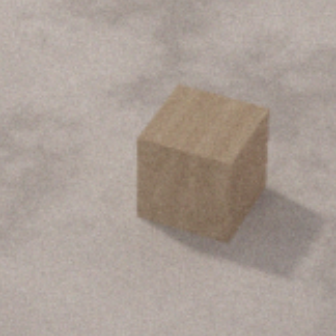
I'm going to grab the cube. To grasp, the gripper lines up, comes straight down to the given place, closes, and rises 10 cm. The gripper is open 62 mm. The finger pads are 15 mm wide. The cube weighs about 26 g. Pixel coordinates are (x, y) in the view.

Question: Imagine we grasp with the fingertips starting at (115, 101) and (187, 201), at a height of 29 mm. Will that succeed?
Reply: No.
